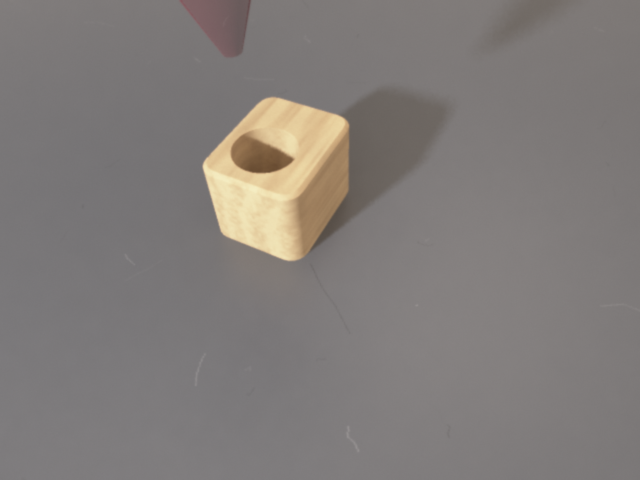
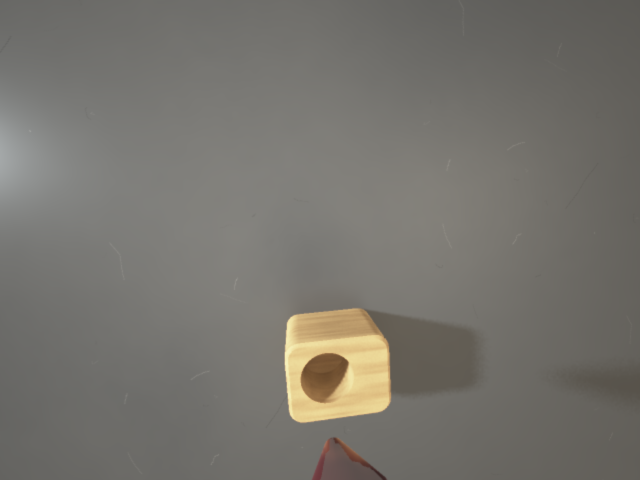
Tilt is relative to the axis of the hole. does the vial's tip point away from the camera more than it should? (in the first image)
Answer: no

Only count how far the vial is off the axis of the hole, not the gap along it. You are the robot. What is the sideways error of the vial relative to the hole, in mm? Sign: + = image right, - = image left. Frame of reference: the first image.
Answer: -6 mm

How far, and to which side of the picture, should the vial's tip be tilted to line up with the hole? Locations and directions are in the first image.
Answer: 5° to the left

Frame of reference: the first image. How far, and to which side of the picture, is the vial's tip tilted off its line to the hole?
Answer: 5° to the right

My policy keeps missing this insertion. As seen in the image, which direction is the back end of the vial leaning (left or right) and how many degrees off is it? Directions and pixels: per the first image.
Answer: Left, 5 degrees
